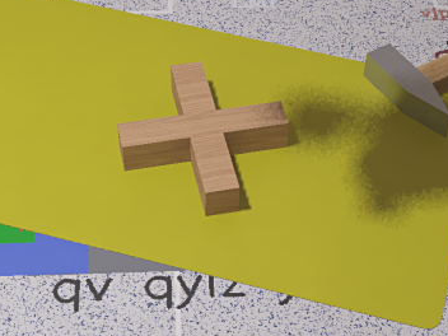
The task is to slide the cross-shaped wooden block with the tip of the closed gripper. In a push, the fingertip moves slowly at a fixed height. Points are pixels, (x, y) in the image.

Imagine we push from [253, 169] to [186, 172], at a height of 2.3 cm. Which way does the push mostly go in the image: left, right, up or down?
left

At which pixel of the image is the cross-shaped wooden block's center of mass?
[203, 135]

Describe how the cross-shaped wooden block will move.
It slides, and turns clockwise by about 25° (seen from above).
